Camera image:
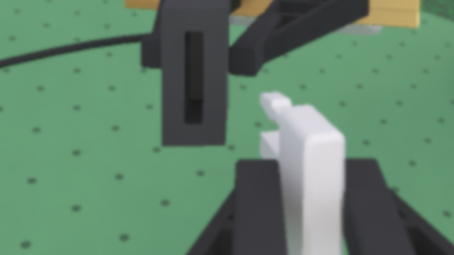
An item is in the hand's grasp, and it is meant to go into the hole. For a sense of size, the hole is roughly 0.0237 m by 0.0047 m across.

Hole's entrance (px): [193, 78]
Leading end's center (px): [269, 141]
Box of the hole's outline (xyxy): [183, 31, 204, 124]
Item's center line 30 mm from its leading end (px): [319, 208]
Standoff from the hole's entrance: 27.0 mm
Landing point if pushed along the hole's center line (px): [265, 94]
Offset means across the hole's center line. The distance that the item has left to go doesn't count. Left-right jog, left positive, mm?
17.9 mm
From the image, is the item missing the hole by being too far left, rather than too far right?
No
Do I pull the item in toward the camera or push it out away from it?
Pull it in toward the camera, 3.2 mm.
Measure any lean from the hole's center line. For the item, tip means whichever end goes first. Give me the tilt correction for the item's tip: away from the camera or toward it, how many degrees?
Toward the camera, 4°
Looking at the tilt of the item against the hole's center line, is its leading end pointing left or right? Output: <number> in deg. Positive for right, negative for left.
-14
